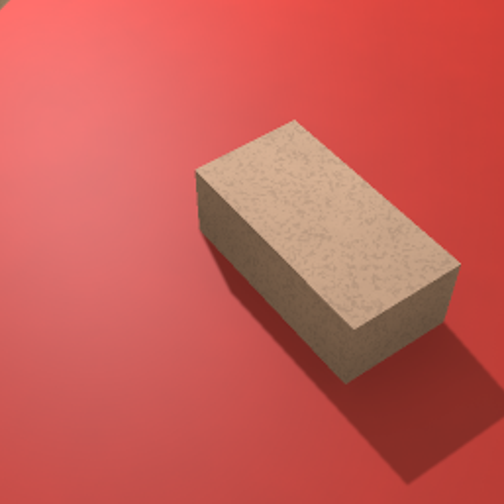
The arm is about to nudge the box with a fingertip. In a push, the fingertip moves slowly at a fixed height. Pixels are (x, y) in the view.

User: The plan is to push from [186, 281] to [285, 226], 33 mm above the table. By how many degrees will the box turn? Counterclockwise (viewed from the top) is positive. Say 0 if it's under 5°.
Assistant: -18
